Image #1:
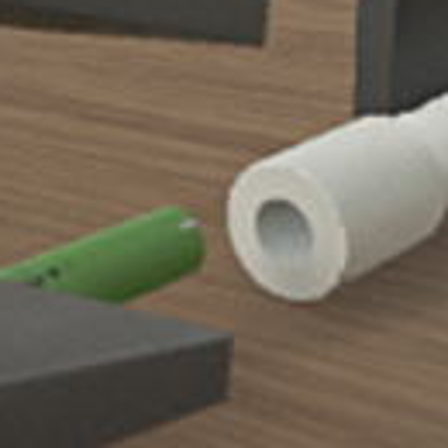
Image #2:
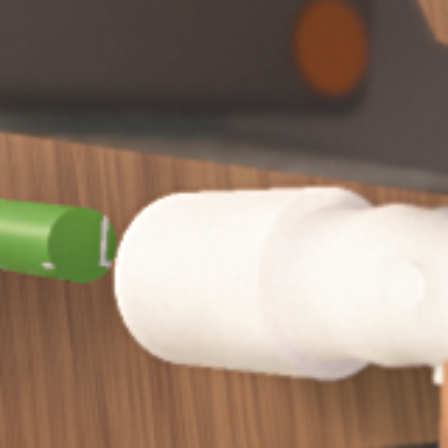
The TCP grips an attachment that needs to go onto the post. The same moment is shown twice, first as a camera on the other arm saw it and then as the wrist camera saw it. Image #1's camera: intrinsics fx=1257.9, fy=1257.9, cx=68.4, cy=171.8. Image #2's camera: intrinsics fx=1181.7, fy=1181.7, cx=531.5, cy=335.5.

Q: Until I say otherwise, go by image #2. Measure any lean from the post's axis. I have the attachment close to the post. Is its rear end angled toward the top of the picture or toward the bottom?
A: Top
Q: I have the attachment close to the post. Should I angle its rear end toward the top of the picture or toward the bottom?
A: Bottom
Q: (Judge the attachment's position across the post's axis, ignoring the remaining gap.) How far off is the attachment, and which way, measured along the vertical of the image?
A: 1.9 mm toward the bottom
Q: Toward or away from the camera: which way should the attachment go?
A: Toward the camera
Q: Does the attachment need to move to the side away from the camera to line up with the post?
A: No
